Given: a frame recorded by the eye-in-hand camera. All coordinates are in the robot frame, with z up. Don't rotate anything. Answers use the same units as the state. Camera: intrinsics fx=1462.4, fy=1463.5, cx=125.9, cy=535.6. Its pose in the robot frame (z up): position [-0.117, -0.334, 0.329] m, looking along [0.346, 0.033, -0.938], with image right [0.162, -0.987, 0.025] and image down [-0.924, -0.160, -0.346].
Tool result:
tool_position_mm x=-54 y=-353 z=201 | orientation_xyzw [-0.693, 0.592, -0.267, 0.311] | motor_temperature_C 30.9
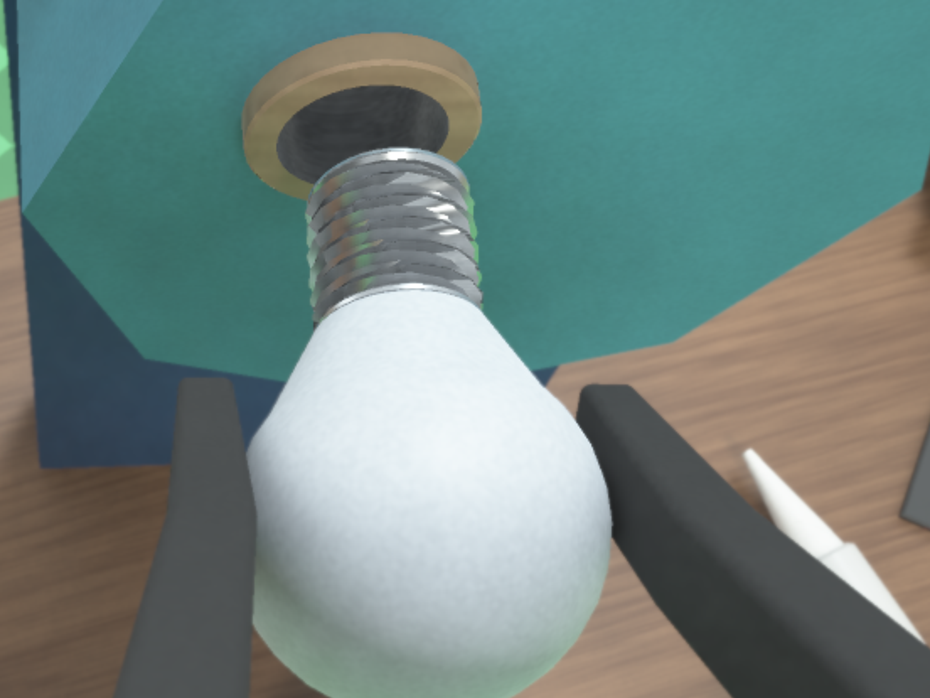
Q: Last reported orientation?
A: [-0.693, 0.592, -0.267, 0.311]
